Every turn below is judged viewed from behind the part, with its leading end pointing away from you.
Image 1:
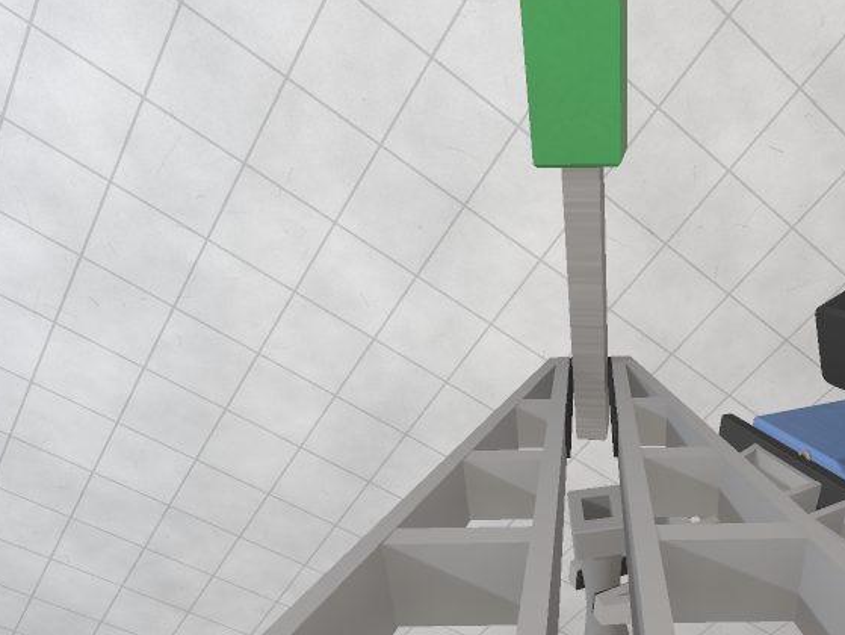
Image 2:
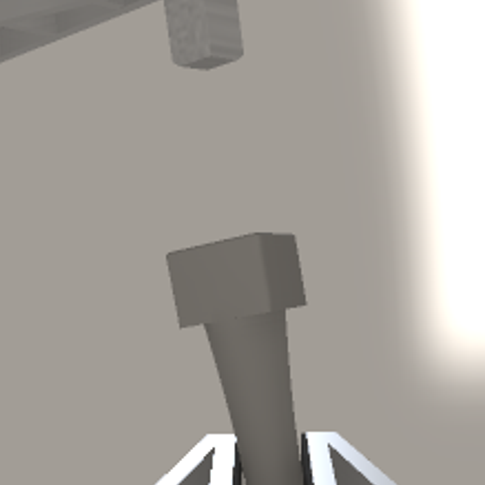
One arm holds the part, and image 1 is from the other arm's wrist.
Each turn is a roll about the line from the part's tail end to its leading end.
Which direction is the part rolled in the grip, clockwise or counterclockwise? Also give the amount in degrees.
Counterclockwise, 23°
